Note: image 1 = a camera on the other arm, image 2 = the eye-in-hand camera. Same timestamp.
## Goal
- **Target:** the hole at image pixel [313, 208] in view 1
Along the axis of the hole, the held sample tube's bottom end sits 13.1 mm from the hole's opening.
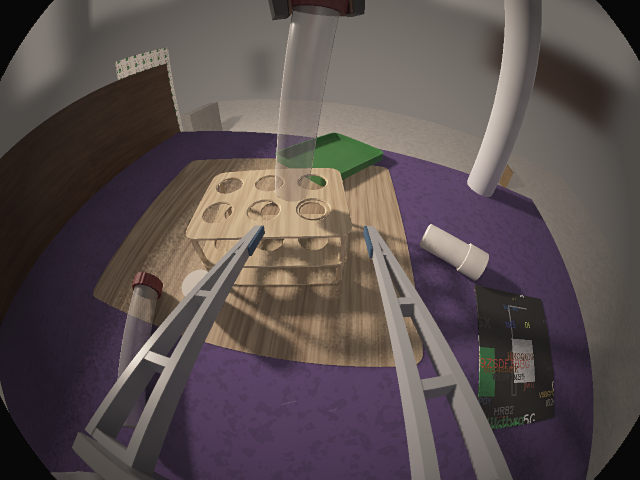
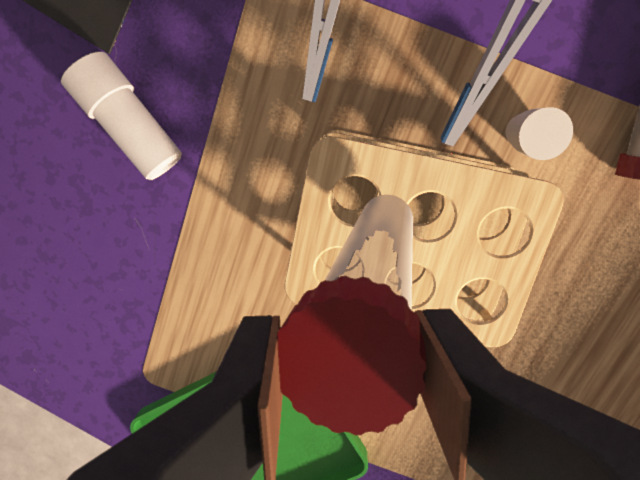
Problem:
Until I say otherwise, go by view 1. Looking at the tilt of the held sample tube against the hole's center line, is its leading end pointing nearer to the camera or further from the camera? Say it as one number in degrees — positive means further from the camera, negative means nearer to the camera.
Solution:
-0.2
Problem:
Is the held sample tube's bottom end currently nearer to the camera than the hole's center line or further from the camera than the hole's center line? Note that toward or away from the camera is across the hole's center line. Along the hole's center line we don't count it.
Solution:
further
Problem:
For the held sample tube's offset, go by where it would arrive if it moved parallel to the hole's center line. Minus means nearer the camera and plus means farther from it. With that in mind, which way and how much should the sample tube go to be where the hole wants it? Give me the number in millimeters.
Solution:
-3.3 mm
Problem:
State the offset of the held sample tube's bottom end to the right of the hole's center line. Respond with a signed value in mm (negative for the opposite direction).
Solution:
-15.7
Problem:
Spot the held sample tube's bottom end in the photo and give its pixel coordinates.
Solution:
[291, 192]
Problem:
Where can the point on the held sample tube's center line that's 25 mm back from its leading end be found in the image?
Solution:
[294, 161]
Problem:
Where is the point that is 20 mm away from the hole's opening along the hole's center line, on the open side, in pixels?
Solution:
[313, 186]
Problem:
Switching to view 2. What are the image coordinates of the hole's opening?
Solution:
[354, 200]
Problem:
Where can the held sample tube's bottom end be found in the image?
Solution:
[386, 219]
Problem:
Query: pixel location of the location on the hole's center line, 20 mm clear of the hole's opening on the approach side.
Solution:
[354, 209]
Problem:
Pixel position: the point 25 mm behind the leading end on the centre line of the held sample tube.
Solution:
[383, 232]
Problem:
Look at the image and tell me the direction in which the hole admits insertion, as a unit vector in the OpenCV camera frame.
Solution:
[0.09, -0.29, 0.95]
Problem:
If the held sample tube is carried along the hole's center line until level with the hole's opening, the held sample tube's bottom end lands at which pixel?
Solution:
[385, 213]
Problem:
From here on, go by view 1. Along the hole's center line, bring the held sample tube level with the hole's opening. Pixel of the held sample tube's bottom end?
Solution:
[292, 206]
